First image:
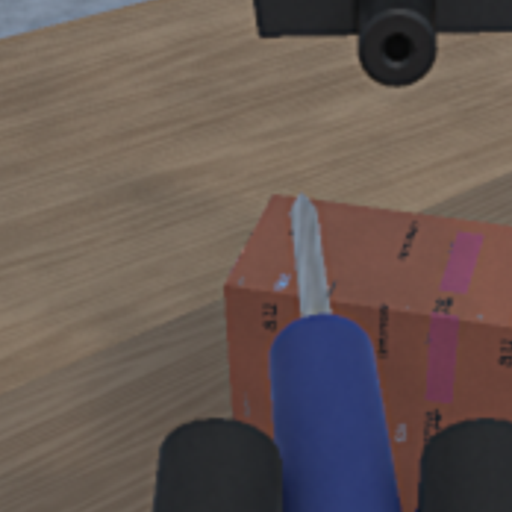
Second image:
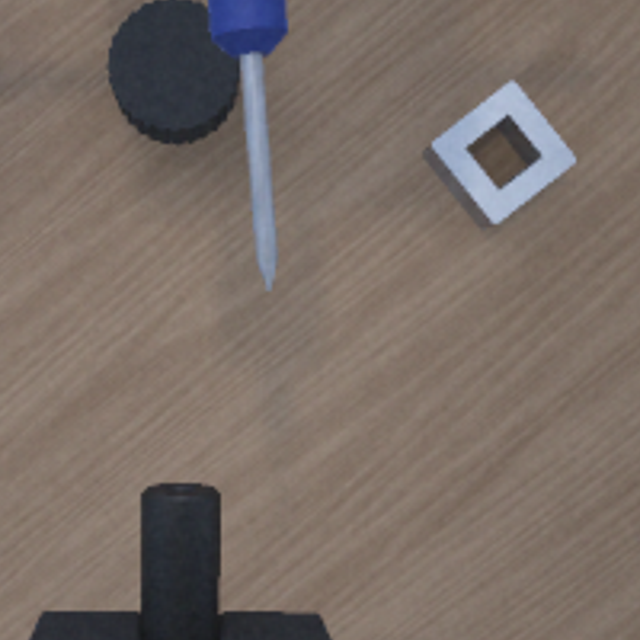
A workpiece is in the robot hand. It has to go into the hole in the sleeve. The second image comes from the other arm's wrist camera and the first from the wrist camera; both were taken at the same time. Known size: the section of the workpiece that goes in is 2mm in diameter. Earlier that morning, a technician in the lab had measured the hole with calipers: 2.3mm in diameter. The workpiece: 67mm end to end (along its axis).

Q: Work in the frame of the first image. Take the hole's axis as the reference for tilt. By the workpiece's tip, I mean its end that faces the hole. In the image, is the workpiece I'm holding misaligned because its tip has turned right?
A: No

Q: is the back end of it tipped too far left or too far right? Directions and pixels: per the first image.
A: right

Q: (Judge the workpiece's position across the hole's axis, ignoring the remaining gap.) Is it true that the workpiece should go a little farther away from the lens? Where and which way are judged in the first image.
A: No

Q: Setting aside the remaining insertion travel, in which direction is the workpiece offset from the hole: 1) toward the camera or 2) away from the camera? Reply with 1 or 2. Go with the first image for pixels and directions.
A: 2

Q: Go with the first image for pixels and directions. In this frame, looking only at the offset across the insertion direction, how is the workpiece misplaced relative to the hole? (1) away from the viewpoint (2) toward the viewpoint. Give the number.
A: 1

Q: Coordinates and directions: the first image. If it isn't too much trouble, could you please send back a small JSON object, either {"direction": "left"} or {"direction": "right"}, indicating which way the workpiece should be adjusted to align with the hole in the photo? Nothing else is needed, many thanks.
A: {"direction": "right"}

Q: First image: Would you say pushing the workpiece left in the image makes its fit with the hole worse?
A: Yes
